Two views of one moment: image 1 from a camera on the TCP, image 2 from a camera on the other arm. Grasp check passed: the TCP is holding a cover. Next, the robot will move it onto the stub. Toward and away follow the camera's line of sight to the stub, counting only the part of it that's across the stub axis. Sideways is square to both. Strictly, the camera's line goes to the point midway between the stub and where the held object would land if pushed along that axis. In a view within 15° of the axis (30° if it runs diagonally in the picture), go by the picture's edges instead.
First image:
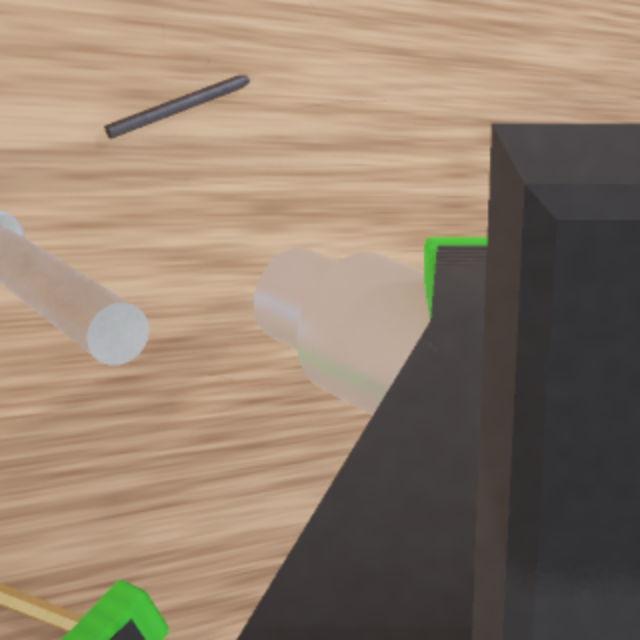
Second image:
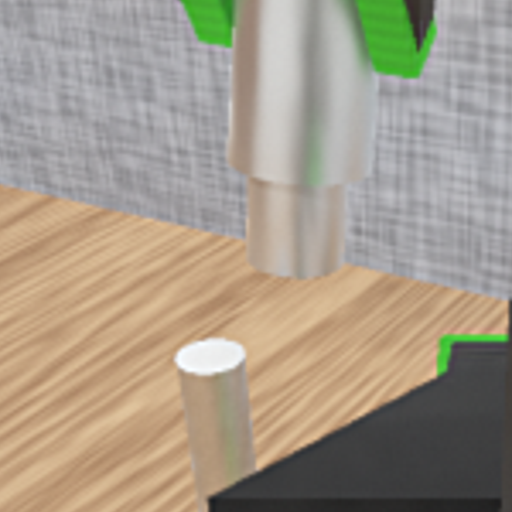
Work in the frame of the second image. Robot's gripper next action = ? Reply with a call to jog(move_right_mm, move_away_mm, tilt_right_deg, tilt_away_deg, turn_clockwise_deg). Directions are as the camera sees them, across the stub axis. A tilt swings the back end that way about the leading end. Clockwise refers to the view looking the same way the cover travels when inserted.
jog(-12.3, -22.7, -7, -3, 0)
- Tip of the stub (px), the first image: [118, 334]
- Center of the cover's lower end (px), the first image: [292, 293]
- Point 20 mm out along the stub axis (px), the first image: [180, 377]
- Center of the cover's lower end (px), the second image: [294, 261]
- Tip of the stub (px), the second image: [210, 356]
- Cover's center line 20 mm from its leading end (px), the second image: [302, 121]
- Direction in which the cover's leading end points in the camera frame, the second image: [-0.09, 0.88, 0.47]
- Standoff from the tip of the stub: 2 mm
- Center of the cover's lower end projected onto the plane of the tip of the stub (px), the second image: [294, 271]
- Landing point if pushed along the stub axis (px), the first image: [286, 291]
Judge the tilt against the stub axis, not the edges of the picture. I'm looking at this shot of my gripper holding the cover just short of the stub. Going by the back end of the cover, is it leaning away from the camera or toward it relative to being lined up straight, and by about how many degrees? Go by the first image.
Away from the camera, 8.1°
